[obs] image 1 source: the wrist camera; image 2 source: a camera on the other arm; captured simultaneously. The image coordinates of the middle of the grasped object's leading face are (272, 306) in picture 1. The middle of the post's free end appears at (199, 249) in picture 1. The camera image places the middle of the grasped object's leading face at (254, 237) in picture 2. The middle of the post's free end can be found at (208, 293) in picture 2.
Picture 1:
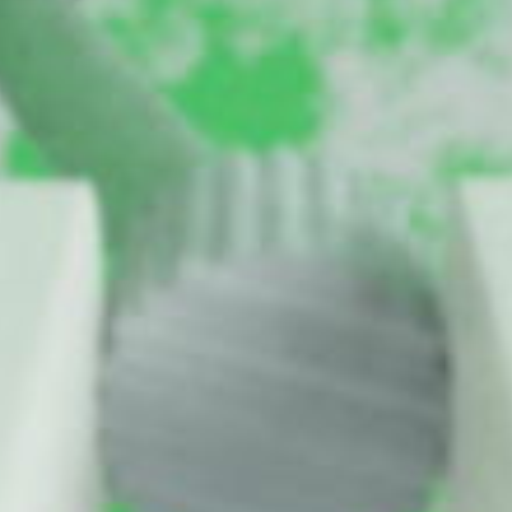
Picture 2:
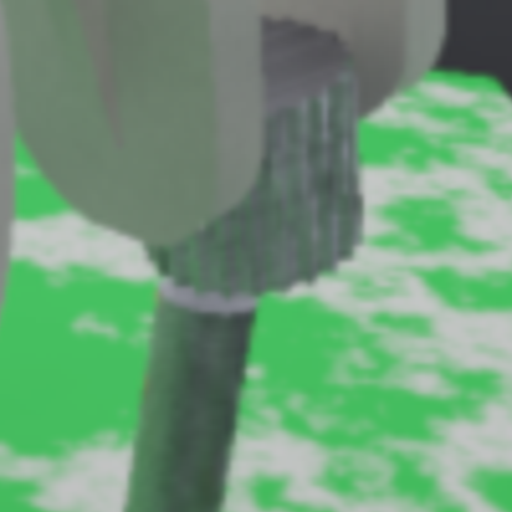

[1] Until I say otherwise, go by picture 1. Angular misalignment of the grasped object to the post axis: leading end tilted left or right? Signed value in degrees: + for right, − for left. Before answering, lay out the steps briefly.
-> Leading end at (272, 306)
10 mm back along its center line: (273, 376)
If it were straight, that would be at (333, 381)
The difference has a component of 58.4 px left
At about 19.21 px/mm, that's 58.4 / 19.21 = 3.0 mm
Its tail end leans asin(3.0 / 10) = 17° that way, so its leading end points right
Answer: 17
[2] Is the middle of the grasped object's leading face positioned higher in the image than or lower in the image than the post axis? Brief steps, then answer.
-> Leading end at (272, 306), post at (199, 249)
Gap along the axis ≈ 5.0 mm
Pushed straight on, it lands at (244, 272)
Its miss has a component of 28.2 px toward the bottom of the picture
Scale that way ≈ 17.02 px/mm
Offset = 28.2 / 17.02 = 1.7 mm
Answer: Lower
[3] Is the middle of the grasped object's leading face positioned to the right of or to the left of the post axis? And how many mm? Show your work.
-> Leading end at (272, 306), post at (199, 249)
Gap along the axis ≈ 5.0 mm
Pushed straight on, it lands at (244, 272)
Its miss has a component of 45.8 px right
Scale that way ≈ 17.62 px/mm
Offset = 45.8 / 17.62 = 2.6 mm
Answer: 2.6 mm right
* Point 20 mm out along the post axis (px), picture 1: (317, 397)
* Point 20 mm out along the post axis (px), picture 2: (246, 57)
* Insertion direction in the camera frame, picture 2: [-0.17, 0.94, 0.29]
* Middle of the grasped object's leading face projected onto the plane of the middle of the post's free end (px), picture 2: (244, 294)
